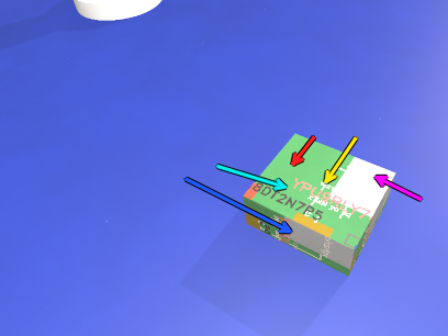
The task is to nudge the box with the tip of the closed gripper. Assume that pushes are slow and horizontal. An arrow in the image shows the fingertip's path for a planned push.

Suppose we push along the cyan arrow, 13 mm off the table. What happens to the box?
It slides along with almost no turn.
